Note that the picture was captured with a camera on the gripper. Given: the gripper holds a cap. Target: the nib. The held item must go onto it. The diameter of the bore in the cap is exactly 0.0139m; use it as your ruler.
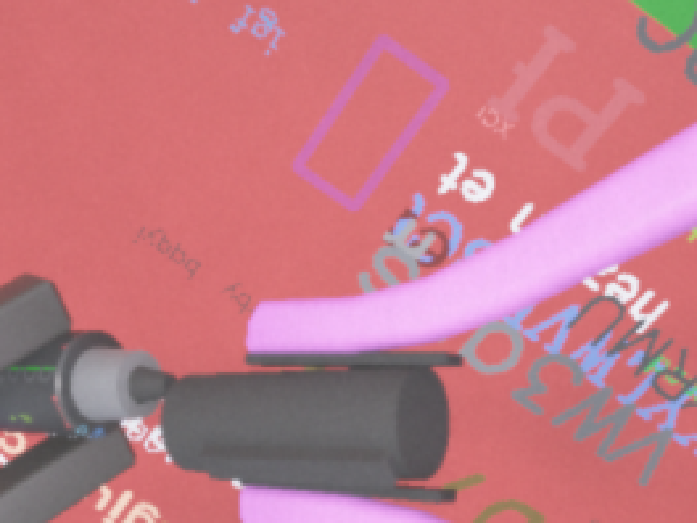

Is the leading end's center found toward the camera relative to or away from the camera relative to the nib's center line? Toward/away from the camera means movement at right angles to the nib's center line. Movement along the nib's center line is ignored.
away

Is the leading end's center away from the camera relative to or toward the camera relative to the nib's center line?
away

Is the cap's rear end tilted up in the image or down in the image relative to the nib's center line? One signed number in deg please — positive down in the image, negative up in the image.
-2

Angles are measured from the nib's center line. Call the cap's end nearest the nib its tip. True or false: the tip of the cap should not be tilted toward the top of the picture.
False

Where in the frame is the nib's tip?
(170, 385)

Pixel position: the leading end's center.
(191, 423)

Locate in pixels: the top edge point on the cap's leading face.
(191, 374)

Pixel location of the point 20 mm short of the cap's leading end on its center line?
(293, 423)

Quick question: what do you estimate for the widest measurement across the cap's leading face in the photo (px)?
97

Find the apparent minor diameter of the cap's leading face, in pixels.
63

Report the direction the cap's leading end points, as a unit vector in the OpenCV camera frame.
[-0.79, 0.00, 0.61]

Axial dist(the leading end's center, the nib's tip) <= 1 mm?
yes

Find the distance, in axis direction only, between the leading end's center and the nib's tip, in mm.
0.4

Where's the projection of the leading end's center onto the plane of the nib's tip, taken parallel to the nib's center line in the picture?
(189, 422)
